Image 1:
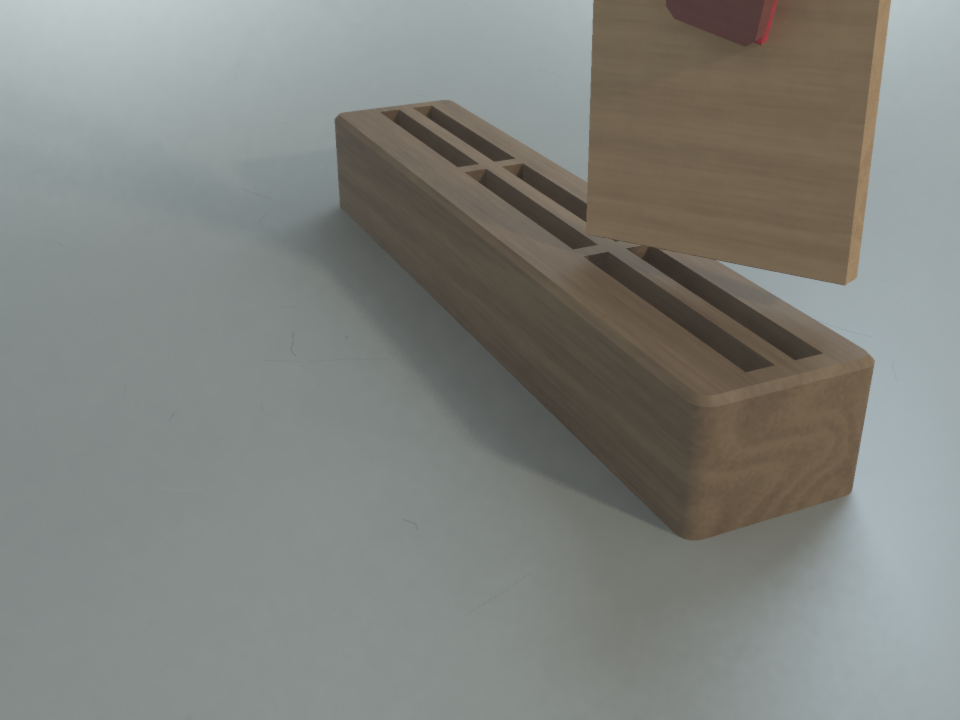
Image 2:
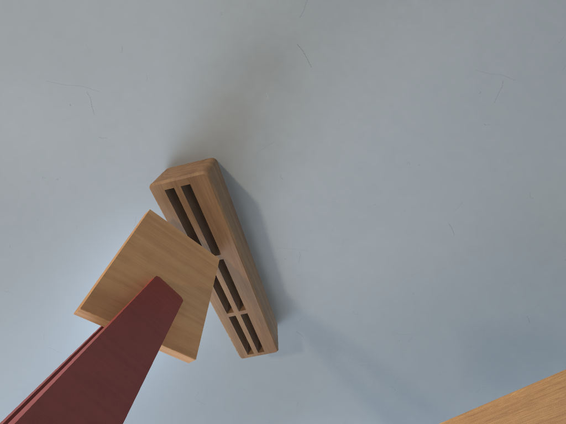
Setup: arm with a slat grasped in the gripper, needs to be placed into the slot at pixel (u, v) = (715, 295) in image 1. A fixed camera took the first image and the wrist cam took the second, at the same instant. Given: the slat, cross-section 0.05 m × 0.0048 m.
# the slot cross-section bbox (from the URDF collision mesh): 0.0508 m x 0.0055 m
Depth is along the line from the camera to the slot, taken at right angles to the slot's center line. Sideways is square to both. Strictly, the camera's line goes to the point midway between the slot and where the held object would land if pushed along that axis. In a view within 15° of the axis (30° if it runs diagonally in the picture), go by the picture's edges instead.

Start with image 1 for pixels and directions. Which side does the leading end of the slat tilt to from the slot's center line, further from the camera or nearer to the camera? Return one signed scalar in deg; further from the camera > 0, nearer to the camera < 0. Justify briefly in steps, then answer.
If it were straight, the slat would be seen about 68° from end-on
It's seen about 74° from end-on
Its back end leans 74 - 68 = 6° further from the camera, so its leading end points nearer to the camera
So: -6
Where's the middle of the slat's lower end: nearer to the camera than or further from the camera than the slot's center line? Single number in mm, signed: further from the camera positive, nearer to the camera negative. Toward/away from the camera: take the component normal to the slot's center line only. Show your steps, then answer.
Image 1: leading end at (712, 255), slot at (715, 295)
Image 2: leading end at (185, 237), slot at (187, 226)
Let g be the gap along the axis, d the offset away from image 1's camera, and s the offset to the right in image 1
s ≈ -1.0 mm
In image 1 it looks 7.0 mm out along the axis: 0.91 g + 0.41 d = 7.0
In image 2 it looks 6.6 mm out along the axis: 0.59 g + 0.8 d + 0.1 s = 6.6
Solving: g = 5.9 mm, d = 4.0 mm
So: +4.0
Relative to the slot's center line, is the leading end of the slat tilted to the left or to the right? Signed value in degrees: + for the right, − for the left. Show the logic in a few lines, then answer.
Leading end at (712, 255)
30 mm back along its center line: (725, 81)
If it were straight, that would be at (729, 85)
The difference has a component of 4.2 px to the left
At about 6.19 px/mm, that's 4.2 / 6.19 = 0.7 mm
Its back end leans asin(0.7 / 30) = 1° that way, so its leading end points to the right
So: +1
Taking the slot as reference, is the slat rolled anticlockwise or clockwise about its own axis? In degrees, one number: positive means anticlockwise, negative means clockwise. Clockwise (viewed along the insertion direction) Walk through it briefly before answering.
Across its leading end, its midline runs from (593, 231) to (851, 282)
Matched to the slot, that would run from (636, 221) to (806, 296)
So it's rolled about 27° anticlockwise
So: +27
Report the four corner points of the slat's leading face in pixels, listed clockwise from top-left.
(585, 234), (599, 229), (856, 278), (845, 286)
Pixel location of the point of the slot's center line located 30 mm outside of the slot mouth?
(731, 127)
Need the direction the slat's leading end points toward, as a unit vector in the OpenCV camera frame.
[0.00, 0.93, 0.37]
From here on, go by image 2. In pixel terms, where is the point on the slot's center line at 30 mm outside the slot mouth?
(171, 259)
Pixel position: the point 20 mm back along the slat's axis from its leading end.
(174, 262)
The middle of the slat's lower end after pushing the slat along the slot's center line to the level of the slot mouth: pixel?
(187, 232)
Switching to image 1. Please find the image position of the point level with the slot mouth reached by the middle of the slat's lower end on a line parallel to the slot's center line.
(709, 286)
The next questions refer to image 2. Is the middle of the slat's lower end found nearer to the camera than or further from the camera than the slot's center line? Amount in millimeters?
3.8 mm further
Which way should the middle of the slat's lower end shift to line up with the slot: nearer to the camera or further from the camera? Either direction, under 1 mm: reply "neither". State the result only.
nearer
